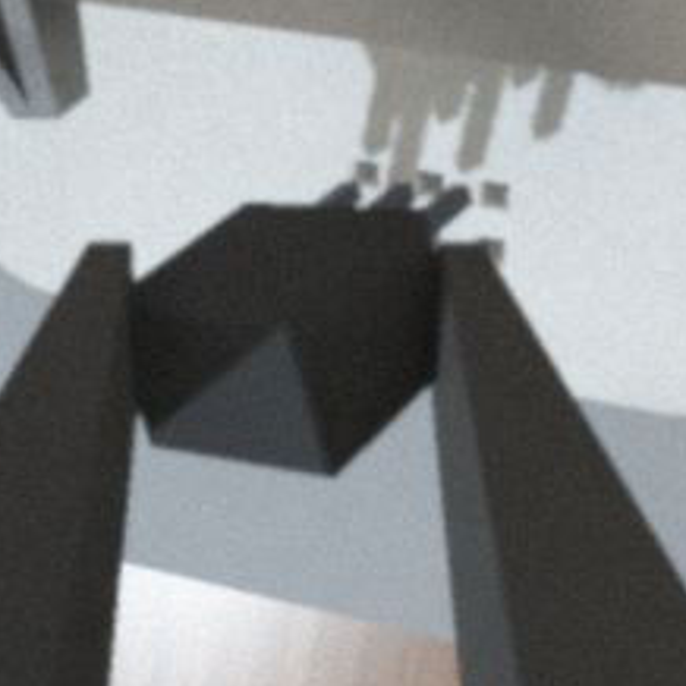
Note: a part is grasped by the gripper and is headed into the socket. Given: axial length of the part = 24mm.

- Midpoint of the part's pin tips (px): (414, 222)

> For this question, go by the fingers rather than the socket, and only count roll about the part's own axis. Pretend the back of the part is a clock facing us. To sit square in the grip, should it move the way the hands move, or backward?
It should move the way the hands move, 19°.

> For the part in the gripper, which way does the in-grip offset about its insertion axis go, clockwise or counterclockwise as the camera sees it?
counterclockwise

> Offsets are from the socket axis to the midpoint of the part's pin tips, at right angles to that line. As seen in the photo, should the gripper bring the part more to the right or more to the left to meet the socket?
It should bring it more to the right.

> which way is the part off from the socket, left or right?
left

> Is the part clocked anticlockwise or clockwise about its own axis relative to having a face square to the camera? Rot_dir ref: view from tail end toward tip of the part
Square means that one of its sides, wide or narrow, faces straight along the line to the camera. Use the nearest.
Clockwise
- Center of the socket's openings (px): (428, 211)

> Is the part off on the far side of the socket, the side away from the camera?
No

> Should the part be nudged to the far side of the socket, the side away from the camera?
Yes

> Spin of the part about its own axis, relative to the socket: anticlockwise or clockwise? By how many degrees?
Anticlockwise, 19°

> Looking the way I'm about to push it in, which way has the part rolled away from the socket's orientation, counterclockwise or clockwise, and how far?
Counterclockwise, 19°.
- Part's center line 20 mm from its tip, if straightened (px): (343, 386)
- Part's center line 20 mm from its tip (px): (252, 356)
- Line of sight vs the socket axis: 35°
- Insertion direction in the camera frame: [0.30, -0.44, 0.85]
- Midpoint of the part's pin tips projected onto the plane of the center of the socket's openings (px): (426, 195)
